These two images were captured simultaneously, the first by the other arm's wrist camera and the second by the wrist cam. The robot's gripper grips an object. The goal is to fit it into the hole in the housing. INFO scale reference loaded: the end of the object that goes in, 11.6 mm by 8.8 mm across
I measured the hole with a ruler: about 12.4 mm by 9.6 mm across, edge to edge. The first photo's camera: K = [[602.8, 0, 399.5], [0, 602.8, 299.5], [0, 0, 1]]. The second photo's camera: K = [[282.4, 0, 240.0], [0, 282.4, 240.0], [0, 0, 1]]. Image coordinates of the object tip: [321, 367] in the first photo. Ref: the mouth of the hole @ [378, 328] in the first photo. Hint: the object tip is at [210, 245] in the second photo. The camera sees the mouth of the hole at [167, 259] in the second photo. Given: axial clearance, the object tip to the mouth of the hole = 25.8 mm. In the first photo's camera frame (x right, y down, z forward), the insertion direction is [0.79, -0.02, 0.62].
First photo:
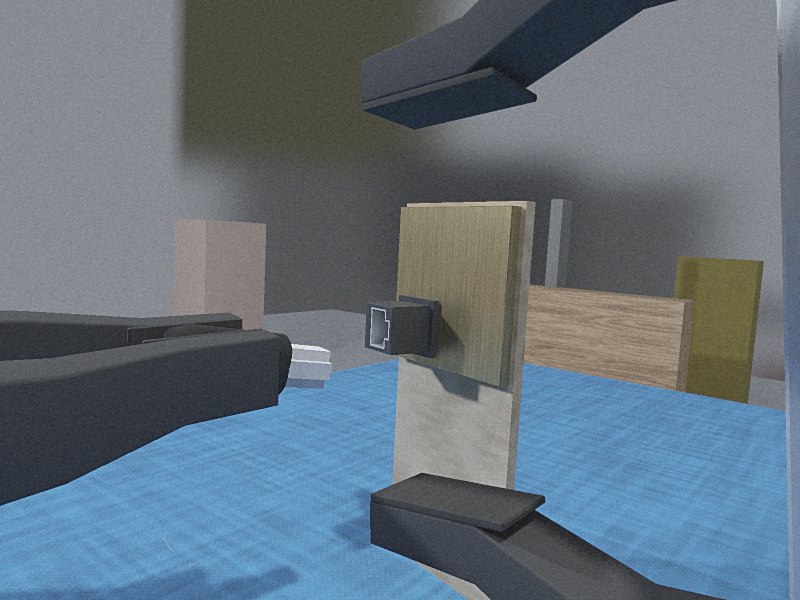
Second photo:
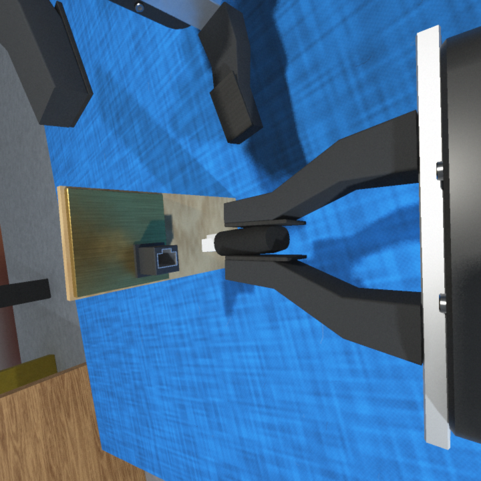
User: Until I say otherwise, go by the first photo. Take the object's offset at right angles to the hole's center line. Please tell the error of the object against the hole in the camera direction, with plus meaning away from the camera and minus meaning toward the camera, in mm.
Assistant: -4.5 mm
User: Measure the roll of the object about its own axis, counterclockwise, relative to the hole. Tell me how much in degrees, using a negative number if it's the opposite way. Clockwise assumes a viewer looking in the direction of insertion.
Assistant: -3
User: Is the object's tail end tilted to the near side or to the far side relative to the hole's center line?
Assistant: near side
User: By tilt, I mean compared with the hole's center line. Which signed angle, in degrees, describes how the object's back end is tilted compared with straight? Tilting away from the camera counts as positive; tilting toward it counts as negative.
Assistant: -5°
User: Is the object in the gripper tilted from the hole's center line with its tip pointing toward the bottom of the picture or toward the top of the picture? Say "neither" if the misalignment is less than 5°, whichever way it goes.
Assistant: down
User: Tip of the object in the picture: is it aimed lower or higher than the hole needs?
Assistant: lower
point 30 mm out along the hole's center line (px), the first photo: [299, 332]
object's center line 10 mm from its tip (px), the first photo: [294, 365]
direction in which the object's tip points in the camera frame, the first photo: [0.73, 0.13, 0.67]
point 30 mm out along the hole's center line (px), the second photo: [203, 260]
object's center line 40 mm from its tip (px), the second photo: [263, 239]
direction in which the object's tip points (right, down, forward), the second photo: [-0.65, 0.07, 0.75]
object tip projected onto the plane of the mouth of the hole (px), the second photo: [180, 246]
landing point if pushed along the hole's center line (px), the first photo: [388, 360]
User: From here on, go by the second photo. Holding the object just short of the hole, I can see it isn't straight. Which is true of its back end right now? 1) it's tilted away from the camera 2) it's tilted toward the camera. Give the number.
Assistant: 2
